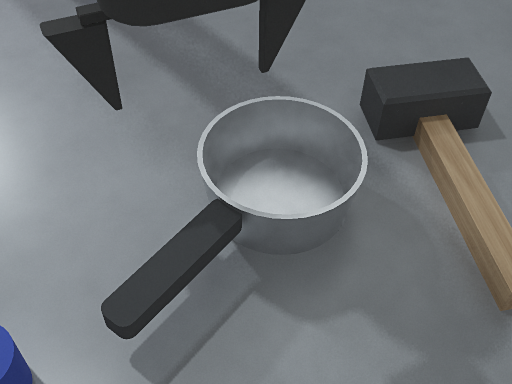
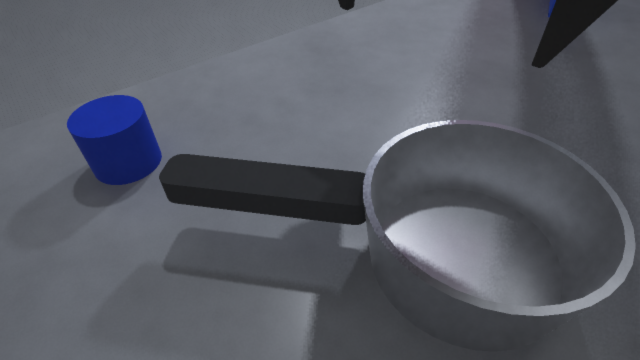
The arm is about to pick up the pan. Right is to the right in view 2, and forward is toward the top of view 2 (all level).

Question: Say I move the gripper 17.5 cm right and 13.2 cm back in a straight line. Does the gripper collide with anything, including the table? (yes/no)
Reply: no
